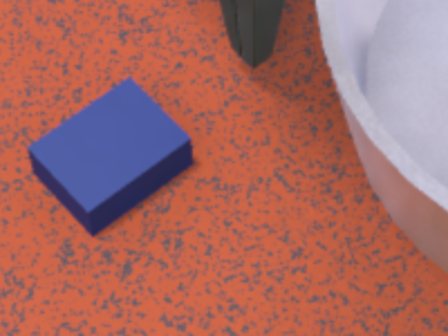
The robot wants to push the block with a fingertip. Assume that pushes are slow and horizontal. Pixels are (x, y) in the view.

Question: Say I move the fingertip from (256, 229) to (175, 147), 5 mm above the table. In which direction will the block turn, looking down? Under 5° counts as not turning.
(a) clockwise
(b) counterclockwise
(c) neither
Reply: b
